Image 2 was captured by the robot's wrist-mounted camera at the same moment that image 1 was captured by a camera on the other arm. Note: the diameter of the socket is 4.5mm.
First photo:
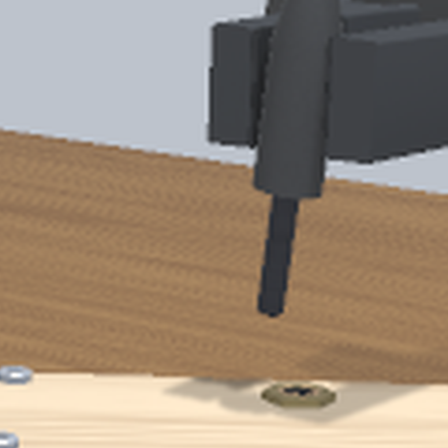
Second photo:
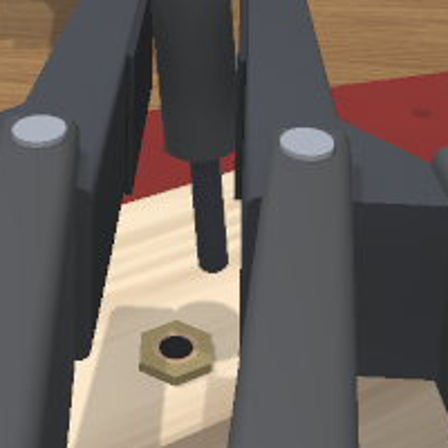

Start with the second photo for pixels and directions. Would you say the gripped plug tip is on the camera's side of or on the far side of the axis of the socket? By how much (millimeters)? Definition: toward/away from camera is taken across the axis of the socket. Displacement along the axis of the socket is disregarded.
Far side, 1.6 mm

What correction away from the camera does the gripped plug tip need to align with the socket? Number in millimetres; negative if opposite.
-1.6
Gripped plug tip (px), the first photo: (269, 313)
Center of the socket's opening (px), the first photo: (299, 391)
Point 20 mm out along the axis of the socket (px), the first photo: (306, 253)
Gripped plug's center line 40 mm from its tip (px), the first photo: (309, 30)
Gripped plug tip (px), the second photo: (213, 266)
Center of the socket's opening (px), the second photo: (176, 347)
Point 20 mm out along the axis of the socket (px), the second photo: (180, 210)
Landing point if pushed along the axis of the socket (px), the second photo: (211, 340)
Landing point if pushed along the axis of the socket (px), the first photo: (266, 388)

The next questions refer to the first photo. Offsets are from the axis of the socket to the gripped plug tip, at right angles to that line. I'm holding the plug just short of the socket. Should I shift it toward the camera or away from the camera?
I should shift it toward the camera.

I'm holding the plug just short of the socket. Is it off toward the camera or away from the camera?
It's off away from the camera.

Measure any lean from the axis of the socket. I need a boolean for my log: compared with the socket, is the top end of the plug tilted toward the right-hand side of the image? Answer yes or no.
yes
